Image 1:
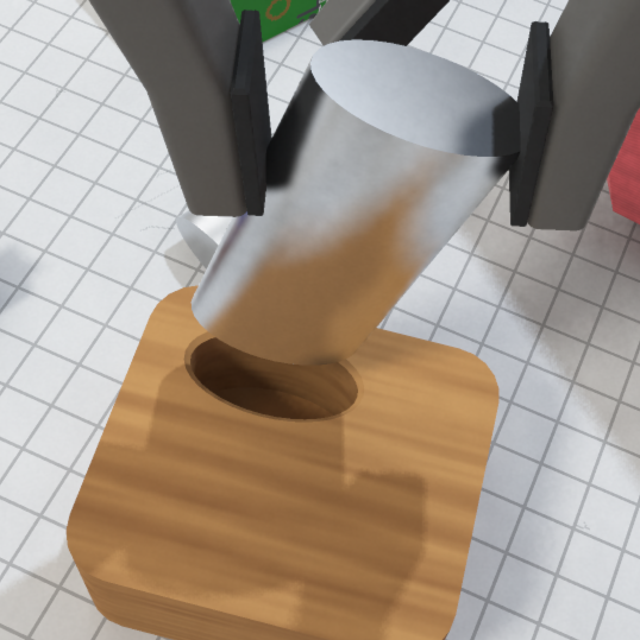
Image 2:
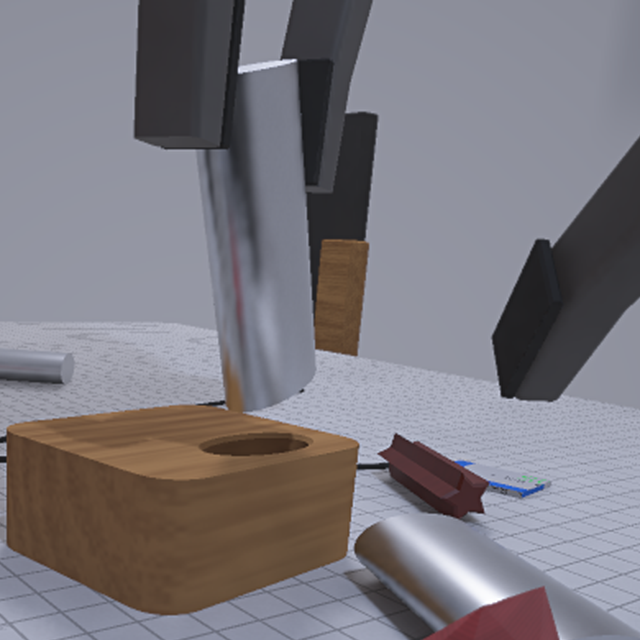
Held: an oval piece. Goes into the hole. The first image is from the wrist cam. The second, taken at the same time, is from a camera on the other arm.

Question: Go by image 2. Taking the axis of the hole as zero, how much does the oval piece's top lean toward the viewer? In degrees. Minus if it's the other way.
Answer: +14
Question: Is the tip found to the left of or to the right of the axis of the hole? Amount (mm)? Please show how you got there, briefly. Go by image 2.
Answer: Tip at (272, 384), hole at (257, 443)
Gap along the axis ≈ 13.2 mm
Pushed straight in, it lands at (267, 445)
Its miss has a component of 9.6 px to the right
Scale that way ≈ 4.67 px/mm
Offset = 9.6 / 4.67 = 2.1 mm
So: right, 2.1 mm
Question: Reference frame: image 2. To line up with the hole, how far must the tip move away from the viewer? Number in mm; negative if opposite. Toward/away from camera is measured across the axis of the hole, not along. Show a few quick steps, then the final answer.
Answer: Image 2: tip at (272, 384), hole at (257, 443)
Image 1: tip at (278, 321), hole at (274, 373)
Let g be the gap along the axis, d the offset away from image 2's camera, and s the offset to the right in image 2
s ≈ 2.1 mm
In image 2 it looks 12.5 mm out along the axis: 0.98 g + 0.21 d = 12.5
In image 1 it looks 0.5 mm across the axis (right is positive): -0.91 d - 0.42 s = 0.5
Solving: g = 13.1 mm, d = -1.5 mm
So: +1.5
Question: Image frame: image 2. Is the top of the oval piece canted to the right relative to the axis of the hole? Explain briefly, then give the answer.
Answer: Tip at (272, 384)
50 mm back along its center line: (249, 128)
If it were straight, that would be at (293, 127)
The difference has a component of 42.5 px to the left
At about 5.34 px/mm, that's 42.5 / 5.34 = 8.0 mm
Its top leans asin(8.0 / 50) = 9° that way, so its tip points to the right
So: no
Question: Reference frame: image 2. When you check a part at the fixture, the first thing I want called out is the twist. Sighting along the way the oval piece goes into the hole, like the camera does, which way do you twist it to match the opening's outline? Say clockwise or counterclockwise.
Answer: clockwise
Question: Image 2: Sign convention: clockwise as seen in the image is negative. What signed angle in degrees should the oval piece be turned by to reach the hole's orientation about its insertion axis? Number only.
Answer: -11
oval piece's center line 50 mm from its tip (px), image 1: (395, 145)
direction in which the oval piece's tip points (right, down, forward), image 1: [-0.37, 0.42, 0.83]
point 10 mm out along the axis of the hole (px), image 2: (261, 397)
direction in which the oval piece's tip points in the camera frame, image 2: [0.12, 0.87, 0.48]
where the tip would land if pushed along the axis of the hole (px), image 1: (277, 360)
